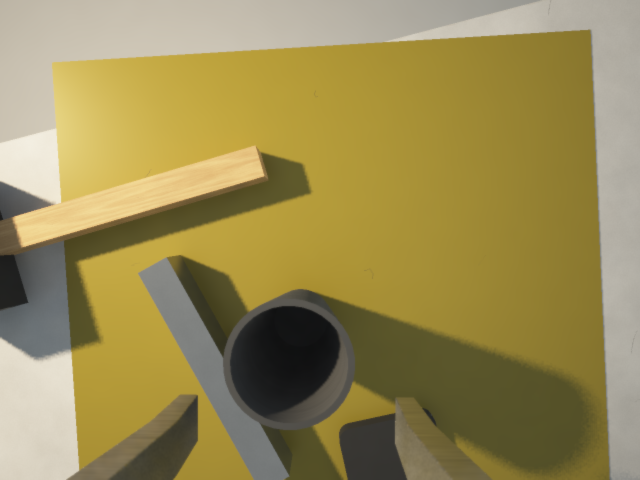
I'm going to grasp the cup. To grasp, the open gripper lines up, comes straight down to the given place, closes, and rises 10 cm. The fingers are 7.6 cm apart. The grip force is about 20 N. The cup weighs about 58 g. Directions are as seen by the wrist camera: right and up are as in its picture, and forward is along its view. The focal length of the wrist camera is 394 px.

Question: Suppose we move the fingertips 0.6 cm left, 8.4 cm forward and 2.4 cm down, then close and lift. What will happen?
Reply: A finger catches its edge, and pushes it aside.

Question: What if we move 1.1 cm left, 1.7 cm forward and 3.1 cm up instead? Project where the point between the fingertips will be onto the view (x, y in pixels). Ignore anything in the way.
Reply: (272, 328)

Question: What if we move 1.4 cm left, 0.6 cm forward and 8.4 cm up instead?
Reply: (262, 203)
